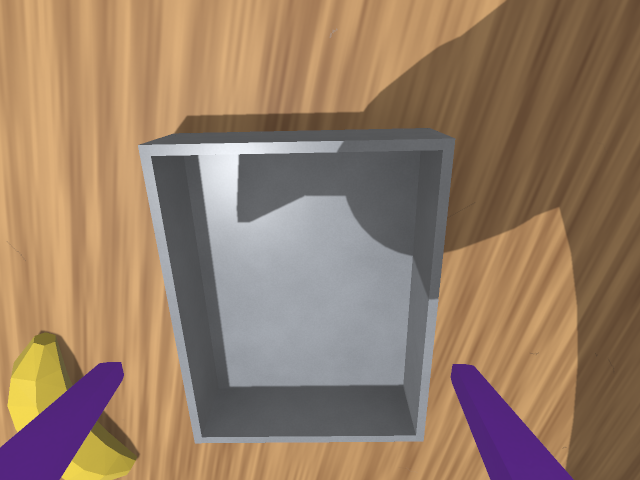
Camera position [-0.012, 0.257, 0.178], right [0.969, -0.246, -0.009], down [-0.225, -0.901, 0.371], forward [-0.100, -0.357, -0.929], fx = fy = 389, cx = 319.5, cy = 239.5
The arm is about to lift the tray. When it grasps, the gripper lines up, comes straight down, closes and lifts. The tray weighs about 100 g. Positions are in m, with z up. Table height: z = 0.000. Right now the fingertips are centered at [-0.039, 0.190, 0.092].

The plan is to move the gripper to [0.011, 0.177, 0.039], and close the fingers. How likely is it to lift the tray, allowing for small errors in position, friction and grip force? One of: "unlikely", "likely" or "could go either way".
unlikely
